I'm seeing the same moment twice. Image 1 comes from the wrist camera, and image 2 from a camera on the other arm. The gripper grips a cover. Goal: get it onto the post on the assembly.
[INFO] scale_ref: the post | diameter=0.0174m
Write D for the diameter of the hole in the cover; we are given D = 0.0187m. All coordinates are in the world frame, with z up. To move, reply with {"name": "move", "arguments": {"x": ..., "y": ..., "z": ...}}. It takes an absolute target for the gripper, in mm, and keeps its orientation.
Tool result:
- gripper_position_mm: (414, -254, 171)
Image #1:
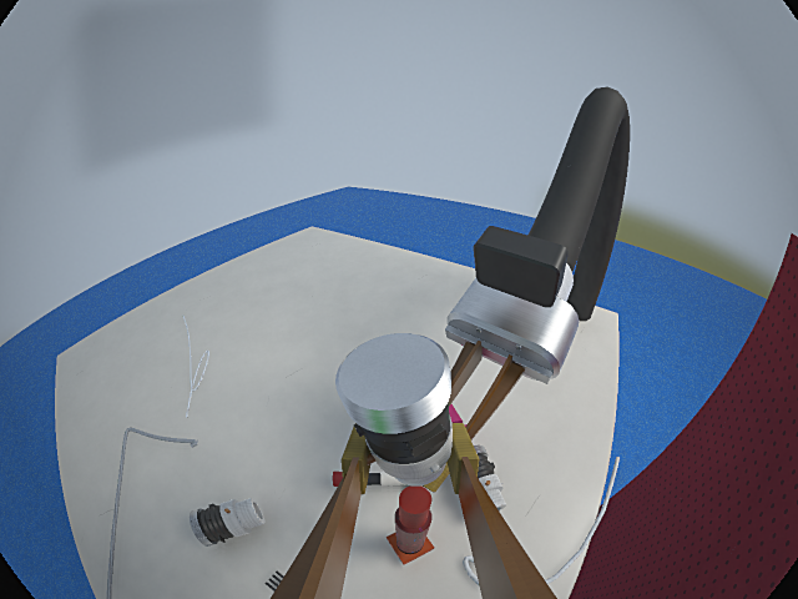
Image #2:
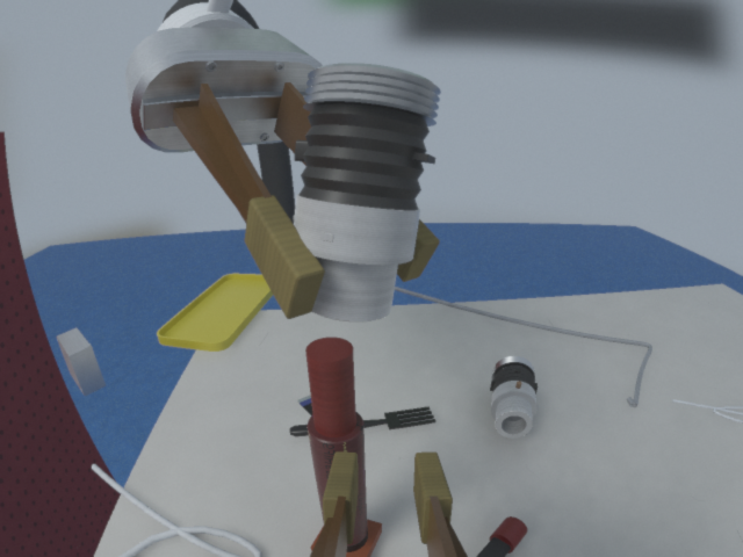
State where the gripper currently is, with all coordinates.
(414, -254, 171)
